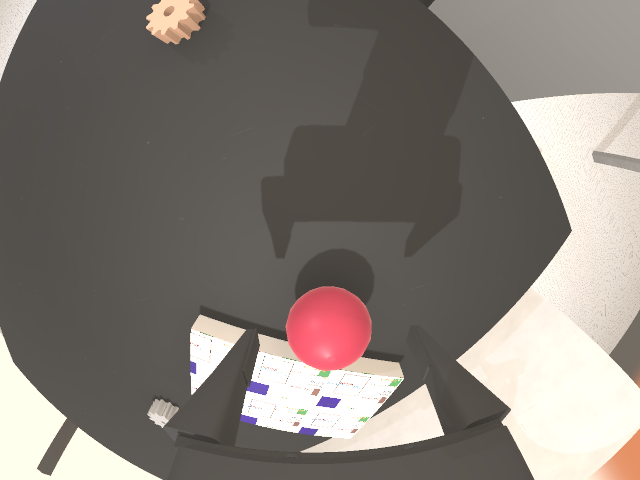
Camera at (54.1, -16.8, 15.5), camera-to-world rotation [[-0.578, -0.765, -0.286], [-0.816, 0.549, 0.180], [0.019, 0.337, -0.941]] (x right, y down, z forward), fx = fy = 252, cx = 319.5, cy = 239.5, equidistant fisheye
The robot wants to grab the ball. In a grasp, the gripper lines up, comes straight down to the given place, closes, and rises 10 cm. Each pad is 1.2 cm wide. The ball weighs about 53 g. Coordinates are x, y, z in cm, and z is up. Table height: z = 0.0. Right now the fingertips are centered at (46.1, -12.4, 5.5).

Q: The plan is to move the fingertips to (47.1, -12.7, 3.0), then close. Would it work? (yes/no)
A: no

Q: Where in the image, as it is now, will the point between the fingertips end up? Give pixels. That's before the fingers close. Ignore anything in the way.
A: (327, 297)

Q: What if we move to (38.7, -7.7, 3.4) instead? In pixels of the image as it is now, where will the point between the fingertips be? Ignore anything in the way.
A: (334, 398)
